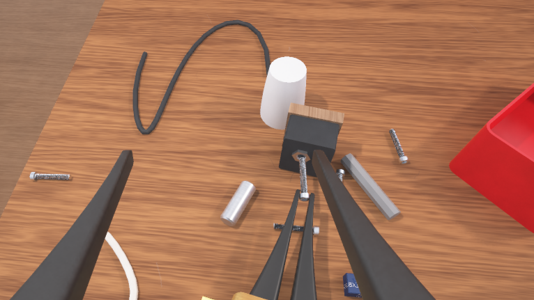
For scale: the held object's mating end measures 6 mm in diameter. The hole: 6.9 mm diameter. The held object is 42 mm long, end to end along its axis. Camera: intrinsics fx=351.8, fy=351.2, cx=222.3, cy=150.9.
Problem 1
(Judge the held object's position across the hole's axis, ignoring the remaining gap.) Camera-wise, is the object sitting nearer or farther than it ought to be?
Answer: nearer
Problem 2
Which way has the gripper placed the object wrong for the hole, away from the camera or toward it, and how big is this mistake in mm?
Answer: Toward the camera, 3 mm.
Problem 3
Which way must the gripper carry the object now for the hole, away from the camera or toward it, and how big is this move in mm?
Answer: Away from the camera, 3 mm.
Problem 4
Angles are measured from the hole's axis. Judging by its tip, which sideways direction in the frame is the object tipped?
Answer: Left
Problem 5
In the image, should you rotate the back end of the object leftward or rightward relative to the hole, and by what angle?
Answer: Leftward, 13°
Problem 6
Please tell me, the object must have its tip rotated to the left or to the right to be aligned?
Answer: To the right.
